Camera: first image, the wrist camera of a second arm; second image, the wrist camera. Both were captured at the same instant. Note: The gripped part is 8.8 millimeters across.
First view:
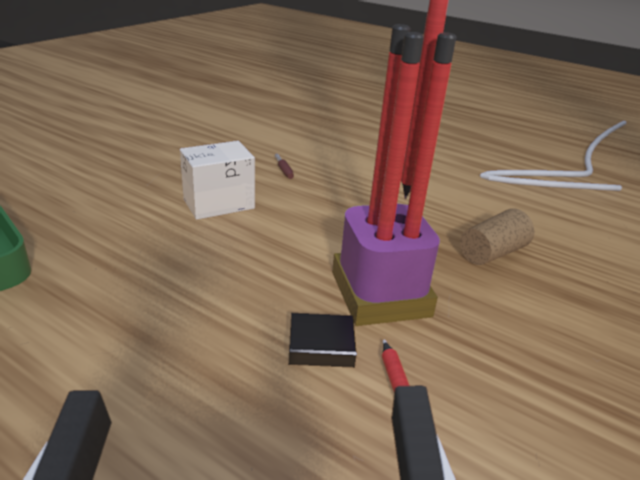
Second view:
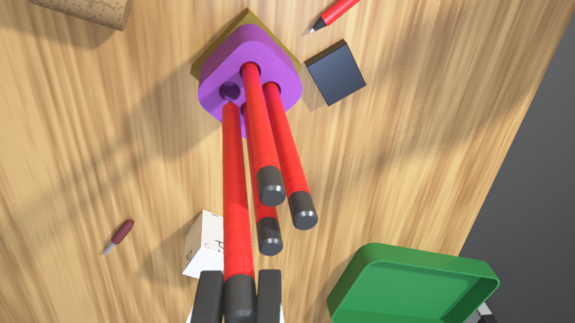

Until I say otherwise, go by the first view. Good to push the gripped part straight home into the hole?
Yes. It's lined up and straight, so slide it straight in.

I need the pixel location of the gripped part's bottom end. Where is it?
(405, 199)

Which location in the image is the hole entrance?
(400, 218)

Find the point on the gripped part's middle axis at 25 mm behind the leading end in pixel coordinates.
(412, 159)

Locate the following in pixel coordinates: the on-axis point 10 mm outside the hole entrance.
(403, 203)

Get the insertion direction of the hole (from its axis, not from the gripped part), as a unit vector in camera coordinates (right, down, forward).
[-0.06, 0.85, 0.53]

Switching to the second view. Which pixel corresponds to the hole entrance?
(229, 92)

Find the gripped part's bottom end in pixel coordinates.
(230, 100)

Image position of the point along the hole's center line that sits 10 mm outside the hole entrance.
(230, 99)

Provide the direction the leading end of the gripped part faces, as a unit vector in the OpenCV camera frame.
[-0.14, -0.56, 0.82]

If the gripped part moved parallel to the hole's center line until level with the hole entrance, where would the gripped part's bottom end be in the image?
(229, 90)

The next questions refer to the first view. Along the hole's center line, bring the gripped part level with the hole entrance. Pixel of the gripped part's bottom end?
(402, 218)

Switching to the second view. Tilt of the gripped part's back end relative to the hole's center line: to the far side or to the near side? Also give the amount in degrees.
0°
